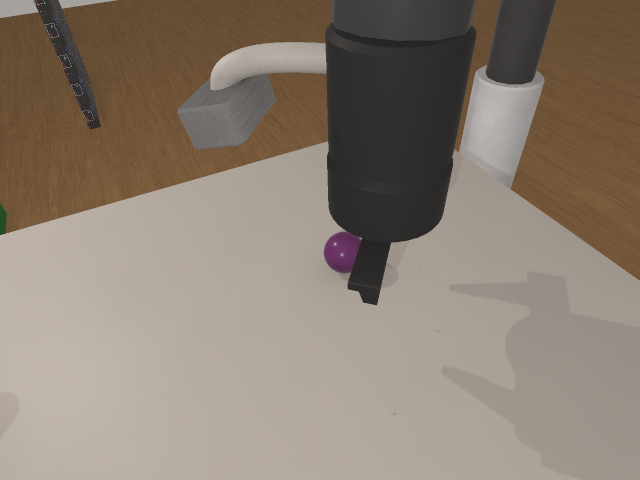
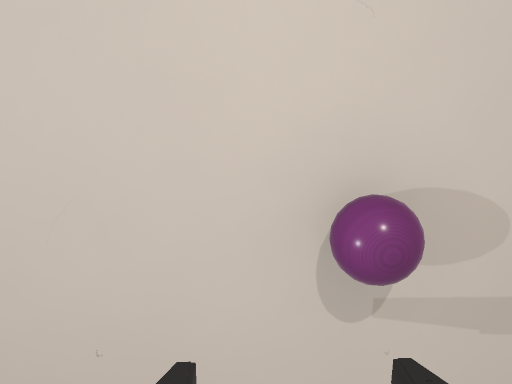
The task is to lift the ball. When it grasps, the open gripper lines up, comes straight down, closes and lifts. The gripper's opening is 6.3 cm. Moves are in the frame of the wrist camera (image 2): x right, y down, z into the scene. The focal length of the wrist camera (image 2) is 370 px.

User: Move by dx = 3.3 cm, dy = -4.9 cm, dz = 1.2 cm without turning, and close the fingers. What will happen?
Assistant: It slips out of the fingers as they lift.

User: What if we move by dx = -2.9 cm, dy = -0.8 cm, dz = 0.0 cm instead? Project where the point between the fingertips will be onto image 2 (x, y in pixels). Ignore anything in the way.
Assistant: (203, 347)
